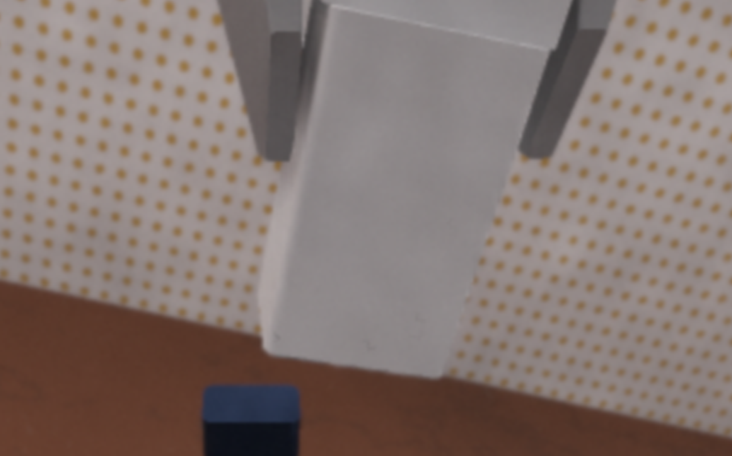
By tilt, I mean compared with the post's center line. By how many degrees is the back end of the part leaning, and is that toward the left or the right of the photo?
10°, toward the right.
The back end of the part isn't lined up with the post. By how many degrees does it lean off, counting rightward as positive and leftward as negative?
+10°
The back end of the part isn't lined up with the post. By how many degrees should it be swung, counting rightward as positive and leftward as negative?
-10°
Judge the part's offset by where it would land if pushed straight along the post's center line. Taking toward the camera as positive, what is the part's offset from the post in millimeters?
-5 mm
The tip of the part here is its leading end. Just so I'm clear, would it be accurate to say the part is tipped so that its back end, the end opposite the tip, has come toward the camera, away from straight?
No
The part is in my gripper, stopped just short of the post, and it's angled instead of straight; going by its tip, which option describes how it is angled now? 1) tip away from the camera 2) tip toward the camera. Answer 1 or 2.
2
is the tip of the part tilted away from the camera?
no
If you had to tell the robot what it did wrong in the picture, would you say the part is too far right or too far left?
I'd say it's too far right.
